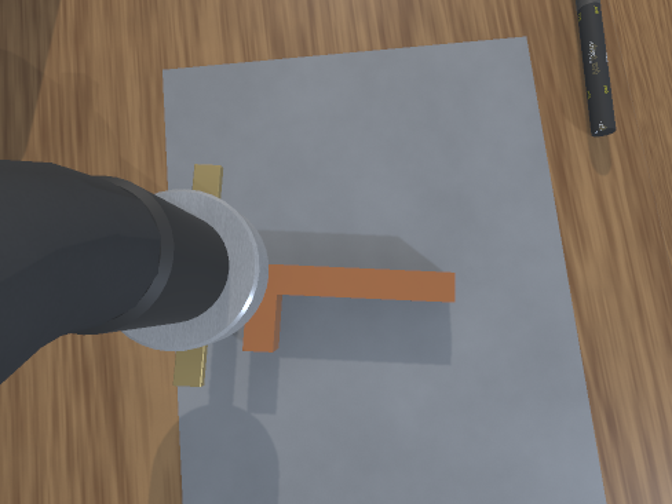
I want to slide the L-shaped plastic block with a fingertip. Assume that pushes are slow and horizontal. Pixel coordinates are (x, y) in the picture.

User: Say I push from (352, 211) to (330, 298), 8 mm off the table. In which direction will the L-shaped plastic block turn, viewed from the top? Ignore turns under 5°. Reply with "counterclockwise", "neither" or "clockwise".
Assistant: neither
